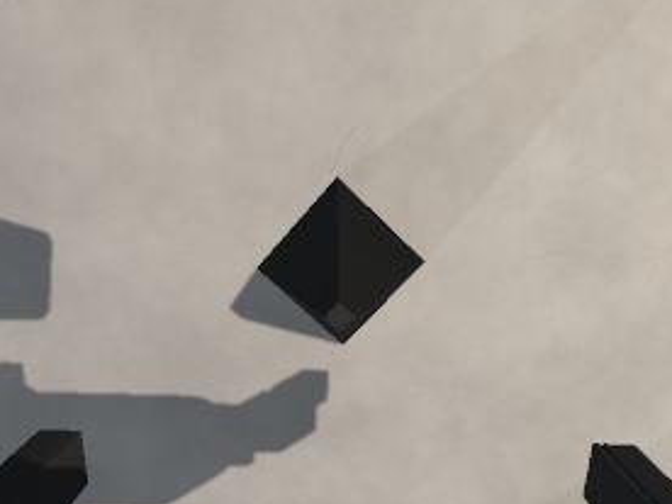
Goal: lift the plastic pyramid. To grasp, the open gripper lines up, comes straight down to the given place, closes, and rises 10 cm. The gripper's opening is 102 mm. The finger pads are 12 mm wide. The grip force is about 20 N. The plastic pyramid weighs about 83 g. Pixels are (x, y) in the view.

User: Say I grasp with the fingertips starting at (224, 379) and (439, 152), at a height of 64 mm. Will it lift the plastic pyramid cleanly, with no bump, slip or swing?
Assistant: Yes
